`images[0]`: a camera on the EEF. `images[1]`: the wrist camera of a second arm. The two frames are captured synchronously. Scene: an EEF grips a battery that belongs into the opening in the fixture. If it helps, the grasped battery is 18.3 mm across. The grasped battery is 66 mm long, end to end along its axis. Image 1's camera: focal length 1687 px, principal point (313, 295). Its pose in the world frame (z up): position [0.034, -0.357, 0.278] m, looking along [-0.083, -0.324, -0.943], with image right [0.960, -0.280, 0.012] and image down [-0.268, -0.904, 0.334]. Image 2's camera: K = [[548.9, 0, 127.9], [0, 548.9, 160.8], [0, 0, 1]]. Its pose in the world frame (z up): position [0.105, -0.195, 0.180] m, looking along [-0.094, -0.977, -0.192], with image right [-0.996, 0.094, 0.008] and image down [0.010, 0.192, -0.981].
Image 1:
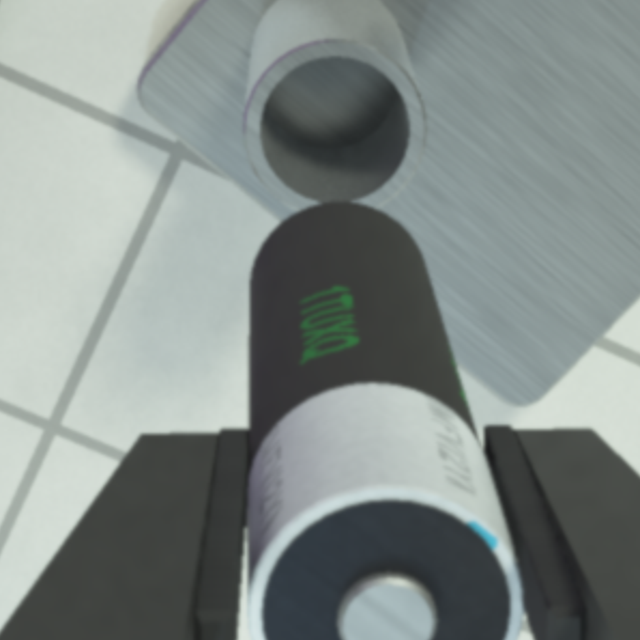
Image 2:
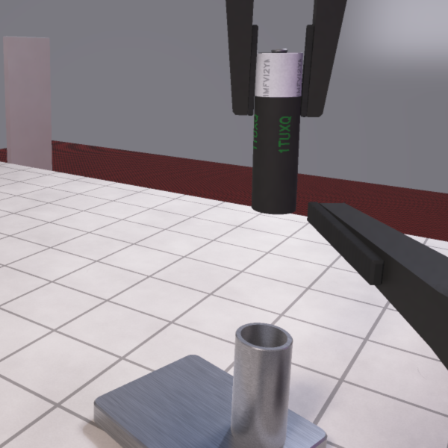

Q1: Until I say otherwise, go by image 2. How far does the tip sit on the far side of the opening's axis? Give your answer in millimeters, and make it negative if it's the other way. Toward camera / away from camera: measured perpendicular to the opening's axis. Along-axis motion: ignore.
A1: 2.1

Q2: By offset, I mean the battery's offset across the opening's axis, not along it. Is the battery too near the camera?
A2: No

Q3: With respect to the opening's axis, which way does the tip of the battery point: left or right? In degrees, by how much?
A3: 1 deg right

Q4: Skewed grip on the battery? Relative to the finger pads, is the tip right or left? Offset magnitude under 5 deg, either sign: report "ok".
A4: ok

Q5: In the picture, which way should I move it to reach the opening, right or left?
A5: left

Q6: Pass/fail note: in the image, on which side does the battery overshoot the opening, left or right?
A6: Right

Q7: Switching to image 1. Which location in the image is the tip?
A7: (338, 286)

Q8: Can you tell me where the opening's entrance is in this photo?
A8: (335, 130)

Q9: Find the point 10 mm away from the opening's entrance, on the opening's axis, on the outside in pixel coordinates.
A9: (336, 149)

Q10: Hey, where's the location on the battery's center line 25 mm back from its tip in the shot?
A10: (352, 380)

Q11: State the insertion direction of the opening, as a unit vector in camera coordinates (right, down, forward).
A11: [-0.01, -0.33, 0.94]

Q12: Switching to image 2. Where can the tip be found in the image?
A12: (273, 209)

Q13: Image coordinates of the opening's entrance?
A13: (263, 335)

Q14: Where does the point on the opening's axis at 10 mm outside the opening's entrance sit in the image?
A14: (265, 314)

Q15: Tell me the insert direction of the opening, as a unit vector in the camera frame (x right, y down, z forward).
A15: [-0.01, 0.98, 0.19]

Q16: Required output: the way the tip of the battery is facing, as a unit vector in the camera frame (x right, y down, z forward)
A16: [0.01, 0.98, 0.19]

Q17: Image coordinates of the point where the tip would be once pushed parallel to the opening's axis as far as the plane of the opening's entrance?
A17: (265, 333)

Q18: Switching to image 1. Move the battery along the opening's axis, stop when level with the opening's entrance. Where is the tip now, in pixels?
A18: (327, 145)

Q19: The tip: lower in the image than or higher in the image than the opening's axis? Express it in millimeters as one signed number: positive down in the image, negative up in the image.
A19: 2.0

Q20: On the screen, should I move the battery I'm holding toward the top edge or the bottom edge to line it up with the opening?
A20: top

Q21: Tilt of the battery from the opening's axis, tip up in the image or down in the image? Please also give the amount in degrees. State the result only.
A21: 0 deg

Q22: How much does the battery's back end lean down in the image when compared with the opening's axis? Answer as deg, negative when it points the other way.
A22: 0
